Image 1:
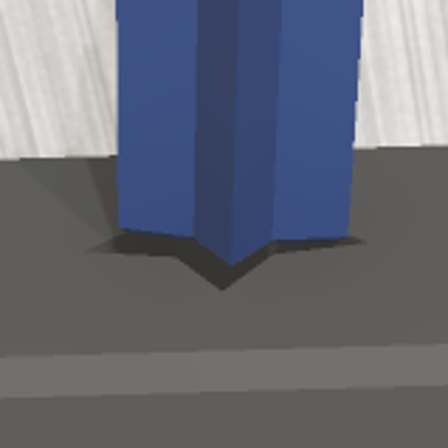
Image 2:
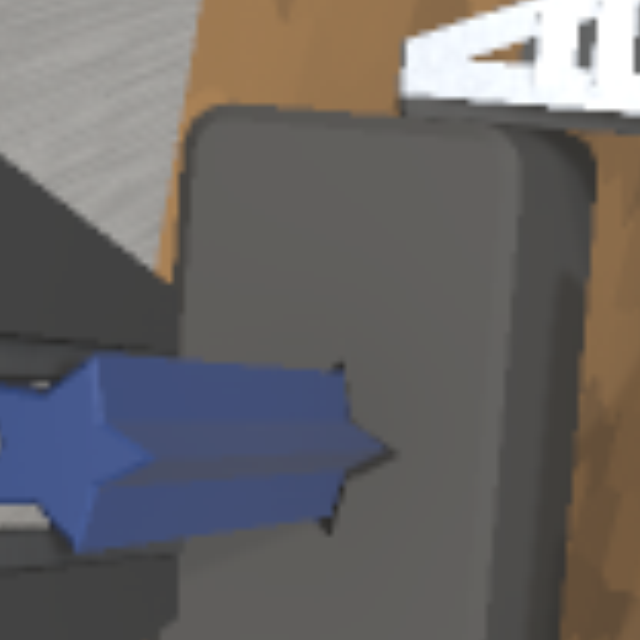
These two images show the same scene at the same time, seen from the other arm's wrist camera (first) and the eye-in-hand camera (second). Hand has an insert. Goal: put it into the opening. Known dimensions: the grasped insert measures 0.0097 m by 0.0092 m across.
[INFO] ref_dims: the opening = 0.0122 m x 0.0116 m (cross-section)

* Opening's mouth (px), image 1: (226,228)
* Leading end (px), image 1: (233,224)
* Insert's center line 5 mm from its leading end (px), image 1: (237,109)
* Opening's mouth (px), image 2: (307,446)
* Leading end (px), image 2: (314,442)
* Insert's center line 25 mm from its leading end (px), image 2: (231,444)
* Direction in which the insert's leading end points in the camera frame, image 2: [0.13, -0.02, 0.99]
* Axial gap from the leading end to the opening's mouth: 0.4 mm
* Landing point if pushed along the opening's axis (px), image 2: (315,441)
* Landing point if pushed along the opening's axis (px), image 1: (234,233)
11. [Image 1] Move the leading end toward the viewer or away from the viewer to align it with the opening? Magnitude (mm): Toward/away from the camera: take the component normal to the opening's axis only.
0.5 mm away
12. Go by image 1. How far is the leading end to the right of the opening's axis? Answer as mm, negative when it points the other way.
+0.3
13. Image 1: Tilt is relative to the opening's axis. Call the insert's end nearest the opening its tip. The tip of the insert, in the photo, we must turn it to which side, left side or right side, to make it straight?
right
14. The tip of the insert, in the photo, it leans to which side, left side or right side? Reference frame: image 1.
left
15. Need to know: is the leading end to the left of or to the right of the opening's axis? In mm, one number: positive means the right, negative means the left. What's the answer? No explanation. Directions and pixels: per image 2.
+0.6
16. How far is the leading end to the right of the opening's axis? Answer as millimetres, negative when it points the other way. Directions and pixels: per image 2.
+0.6
